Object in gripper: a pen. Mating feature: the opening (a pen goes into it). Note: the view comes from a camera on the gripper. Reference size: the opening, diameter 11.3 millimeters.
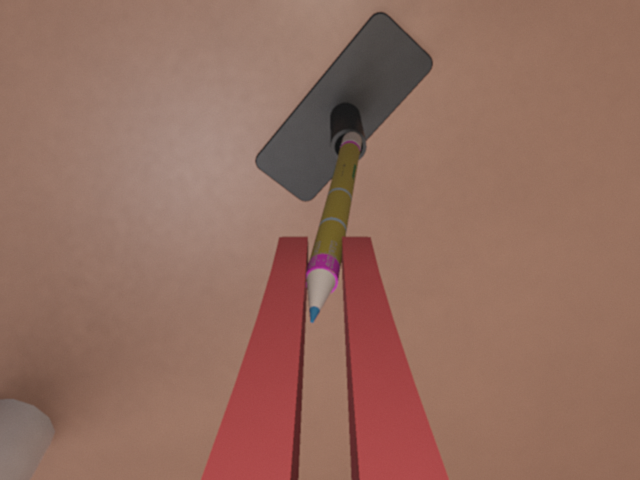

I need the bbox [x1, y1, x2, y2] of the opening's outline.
[334, 132, 362, 160]
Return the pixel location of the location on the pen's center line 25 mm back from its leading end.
[347, 162]
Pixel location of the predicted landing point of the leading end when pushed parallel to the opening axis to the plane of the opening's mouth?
[352, 140]
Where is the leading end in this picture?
[352, 140]
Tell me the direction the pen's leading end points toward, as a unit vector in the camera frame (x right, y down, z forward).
[0.11, -0.48, 0.87]
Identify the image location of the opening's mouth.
[348, 146]
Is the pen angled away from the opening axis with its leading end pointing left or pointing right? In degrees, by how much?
6 degrees right
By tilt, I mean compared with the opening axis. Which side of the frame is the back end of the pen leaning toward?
Left
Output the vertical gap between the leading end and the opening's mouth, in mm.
0.5
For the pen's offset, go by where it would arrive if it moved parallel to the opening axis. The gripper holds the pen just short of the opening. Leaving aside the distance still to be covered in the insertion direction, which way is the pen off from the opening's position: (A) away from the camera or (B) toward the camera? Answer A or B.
B
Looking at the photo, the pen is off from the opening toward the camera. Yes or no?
Yes
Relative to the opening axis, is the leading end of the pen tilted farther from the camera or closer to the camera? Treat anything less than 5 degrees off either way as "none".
none
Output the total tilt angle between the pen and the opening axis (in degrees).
7
